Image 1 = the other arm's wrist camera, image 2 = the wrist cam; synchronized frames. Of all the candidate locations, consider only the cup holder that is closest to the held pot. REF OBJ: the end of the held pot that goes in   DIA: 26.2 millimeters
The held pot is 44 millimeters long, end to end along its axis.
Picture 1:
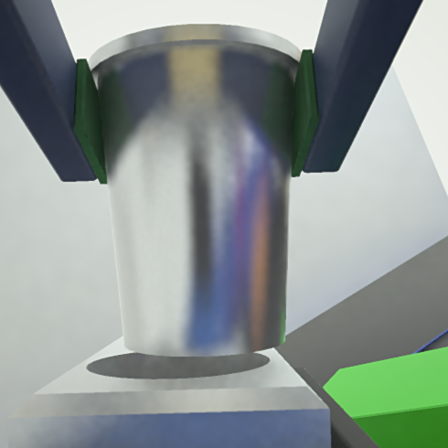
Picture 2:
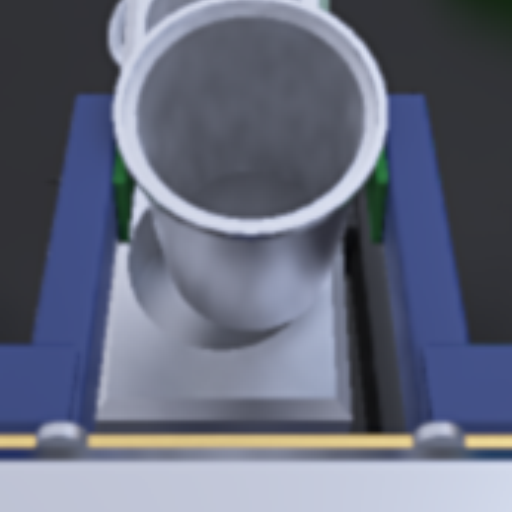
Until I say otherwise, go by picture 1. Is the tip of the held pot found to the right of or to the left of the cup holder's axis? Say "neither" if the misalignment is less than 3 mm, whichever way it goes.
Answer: Right
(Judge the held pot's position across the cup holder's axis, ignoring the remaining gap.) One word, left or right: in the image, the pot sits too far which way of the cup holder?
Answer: right
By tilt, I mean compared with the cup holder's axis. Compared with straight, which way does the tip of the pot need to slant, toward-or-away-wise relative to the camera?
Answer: Toward the camera
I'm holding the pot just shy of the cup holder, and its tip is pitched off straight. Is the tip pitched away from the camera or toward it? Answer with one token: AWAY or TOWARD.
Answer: AWAY
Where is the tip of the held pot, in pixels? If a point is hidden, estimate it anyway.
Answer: (204, 340)
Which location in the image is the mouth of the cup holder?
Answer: (178, 361)
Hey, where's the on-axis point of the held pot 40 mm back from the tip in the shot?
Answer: (196, 95)
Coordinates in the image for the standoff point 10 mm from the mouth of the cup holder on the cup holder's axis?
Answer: (176, 300)
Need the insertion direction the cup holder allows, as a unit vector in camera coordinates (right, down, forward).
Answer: [0.03, 1.00, -0.01]
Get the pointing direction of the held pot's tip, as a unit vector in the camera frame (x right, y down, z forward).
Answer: [0.03, 1.00, 0.03]
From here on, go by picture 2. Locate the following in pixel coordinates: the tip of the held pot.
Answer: (250, 245)
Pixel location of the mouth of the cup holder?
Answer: (222, 255)
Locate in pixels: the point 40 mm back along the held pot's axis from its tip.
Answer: (250, 118)
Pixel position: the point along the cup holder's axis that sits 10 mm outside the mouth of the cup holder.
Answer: (221, 226)
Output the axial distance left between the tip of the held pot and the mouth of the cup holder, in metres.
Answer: 0.0032 m
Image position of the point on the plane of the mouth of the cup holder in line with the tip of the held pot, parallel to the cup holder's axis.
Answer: (250, 255)
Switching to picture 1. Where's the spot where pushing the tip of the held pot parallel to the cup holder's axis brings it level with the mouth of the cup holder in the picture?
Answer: (205, 360)
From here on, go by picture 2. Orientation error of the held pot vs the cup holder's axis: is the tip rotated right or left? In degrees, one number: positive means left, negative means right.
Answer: 0.0
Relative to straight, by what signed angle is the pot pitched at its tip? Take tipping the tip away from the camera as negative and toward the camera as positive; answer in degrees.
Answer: -2.6°
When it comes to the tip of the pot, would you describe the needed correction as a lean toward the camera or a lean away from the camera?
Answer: Toward
